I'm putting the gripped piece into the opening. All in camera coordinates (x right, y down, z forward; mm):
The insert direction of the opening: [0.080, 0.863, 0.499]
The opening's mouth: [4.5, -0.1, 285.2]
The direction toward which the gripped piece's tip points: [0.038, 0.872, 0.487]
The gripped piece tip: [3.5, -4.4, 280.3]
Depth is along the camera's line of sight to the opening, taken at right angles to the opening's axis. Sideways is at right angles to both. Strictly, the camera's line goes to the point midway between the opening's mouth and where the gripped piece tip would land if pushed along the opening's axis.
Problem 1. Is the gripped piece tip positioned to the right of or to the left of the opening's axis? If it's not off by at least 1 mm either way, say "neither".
neither
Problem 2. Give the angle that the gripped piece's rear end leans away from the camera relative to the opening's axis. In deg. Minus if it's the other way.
+1
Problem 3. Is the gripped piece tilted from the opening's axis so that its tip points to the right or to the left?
left
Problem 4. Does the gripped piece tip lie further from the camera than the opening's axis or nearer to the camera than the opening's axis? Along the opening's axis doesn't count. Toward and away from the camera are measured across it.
nearer
